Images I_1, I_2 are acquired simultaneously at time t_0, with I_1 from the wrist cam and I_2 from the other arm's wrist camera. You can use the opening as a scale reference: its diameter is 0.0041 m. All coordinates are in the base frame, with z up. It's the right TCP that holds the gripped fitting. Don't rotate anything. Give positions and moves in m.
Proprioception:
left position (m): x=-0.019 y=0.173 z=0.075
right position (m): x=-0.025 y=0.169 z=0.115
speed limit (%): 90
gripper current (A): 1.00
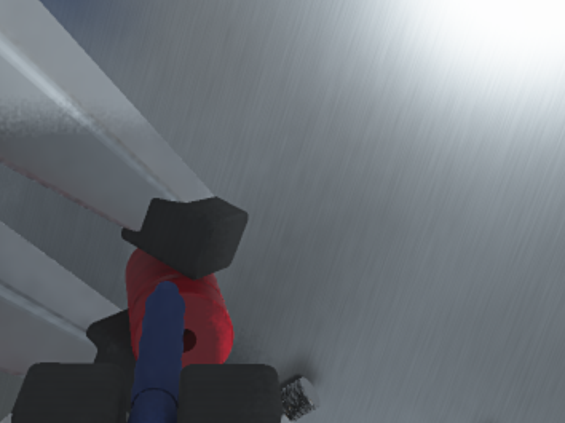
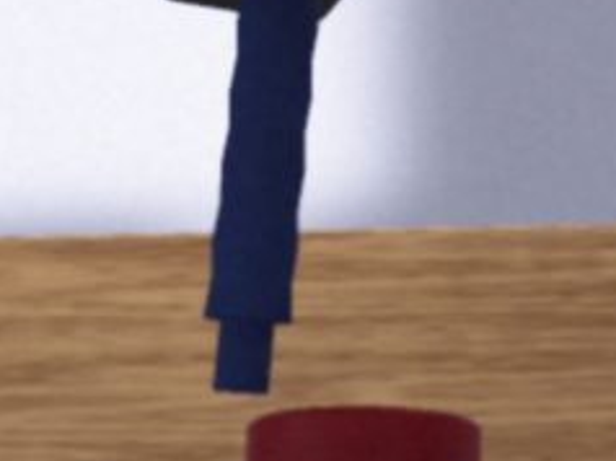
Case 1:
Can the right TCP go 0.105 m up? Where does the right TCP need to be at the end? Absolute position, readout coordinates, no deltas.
x=-0.025 y=0.169 z=0.220
